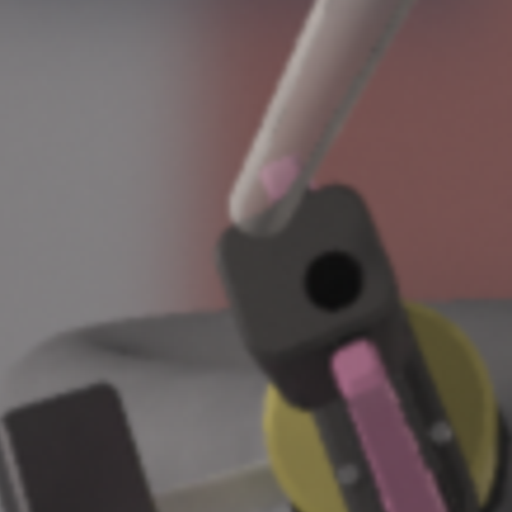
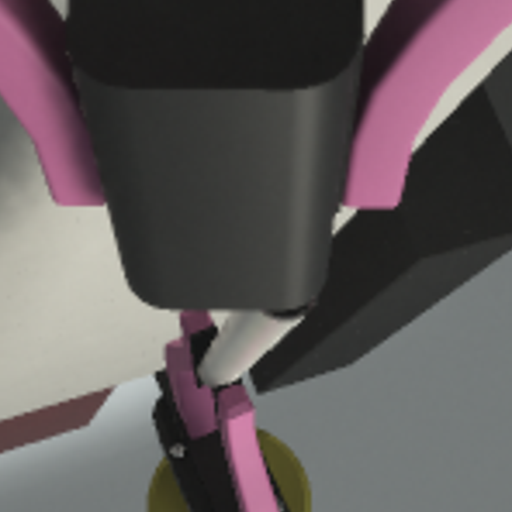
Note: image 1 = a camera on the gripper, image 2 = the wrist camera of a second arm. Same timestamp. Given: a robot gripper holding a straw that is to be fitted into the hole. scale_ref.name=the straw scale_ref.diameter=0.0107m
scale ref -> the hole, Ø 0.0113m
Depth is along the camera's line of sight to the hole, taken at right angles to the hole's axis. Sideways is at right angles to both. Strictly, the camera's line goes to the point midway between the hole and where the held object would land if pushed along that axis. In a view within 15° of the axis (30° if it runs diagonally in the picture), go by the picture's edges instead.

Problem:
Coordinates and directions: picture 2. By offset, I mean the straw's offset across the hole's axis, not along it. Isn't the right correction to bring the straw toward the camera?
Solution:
No
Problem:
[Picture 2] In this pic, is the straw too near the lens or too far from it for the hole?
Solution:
Too near
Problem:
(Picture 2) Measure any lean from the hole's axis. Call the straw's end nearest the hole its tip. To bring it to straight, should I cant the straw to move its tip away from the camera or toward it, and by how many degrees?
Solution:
Tip away from the camera, 15°
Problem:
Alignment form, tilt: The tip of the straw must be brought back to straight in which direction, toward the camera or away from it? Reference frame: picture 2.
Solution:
The tip must be brought back 15° away from the camera.
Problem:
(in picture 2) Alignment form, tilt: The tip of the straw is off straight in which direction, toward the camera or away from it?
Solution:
The tip is off straight by 15° toward the camera.
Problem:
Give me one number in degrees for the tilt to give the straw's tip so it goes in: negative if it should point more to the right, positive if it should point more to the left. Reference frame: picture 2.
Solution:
+5°
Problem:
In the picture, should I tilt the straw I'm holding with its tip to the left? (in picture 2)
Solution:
Yes
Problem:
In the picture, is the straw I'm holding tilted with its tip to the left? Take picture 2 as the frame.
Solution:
No
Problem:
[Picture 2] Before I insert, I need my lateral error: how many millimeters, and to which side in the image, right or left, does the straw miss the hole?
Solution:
12.3 mm, right
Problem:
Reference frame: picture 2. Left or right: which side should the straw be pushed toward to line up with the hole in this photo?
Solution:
left
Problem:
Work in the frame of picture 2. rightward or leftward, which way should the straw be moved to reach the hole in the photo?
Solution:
leftward
